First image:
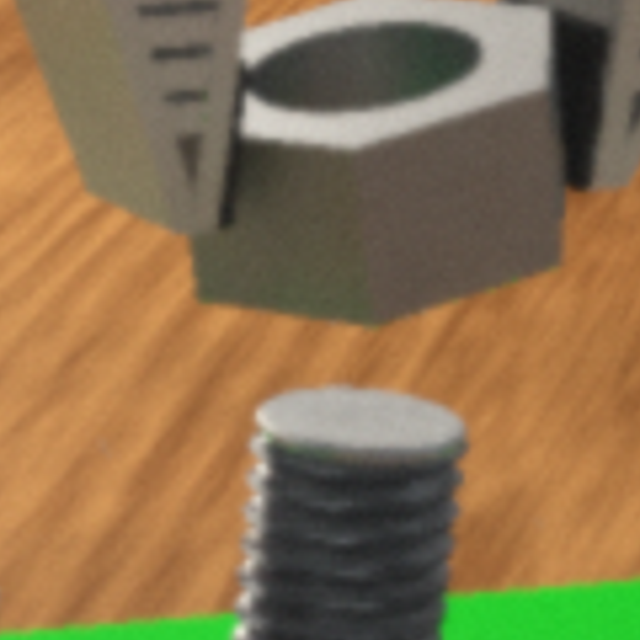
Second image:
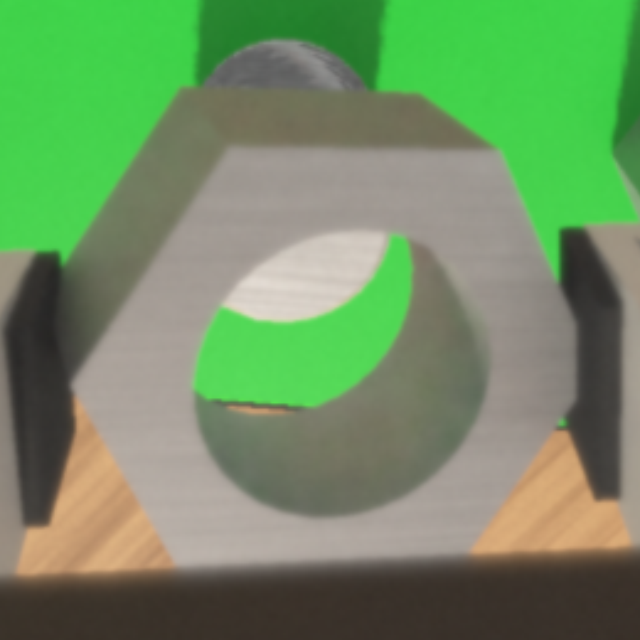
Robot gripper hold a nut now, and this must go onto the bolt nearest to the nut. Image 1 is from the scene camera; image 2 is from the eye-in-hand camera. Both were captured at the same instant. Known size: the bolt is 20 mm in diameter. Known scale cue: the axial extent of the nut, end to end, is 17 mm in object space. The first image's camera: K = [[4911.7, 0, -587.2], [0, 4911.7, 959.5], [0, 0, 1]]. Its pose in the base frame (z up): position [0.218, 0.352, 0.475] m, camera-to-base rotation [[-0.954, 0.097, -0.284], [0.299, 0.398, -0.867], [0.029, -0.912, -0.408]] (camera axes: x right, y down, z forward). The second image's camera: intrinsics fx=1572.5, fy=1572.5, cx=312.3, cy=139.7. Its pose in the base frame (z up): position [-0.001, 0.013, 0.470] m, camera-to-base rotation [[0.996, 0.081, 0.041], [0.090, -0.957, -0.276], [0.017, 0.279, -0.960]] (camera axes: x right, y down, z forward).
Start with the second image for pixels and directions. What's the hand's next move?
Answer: Swing the nut's back end 14° left, pivoting on its leading end. Then push it straight on.
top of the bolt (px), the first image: (362, 417)
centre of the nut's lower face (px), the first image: (382, 243)
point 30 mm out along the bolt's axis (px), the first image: (398, 95)
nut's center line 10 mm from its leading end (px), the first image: (371, 140)
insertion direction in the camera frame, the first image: [-0.03, 0.91, 0.41]
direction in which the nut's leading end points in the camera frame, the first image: [0.20, 0.85, 0.49]
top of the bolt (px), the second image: (283, 221)
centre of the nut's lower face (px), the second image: (283, 289)
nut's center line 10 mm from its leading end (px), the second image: (318, 338)
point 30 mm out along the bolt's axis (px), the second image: (283, 364)
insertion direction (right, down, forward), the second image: [-0.02, -0.28, 0.96]
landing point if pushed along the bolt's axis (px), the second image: (284, 220)
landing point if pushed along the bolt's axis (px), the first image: (362, 418)
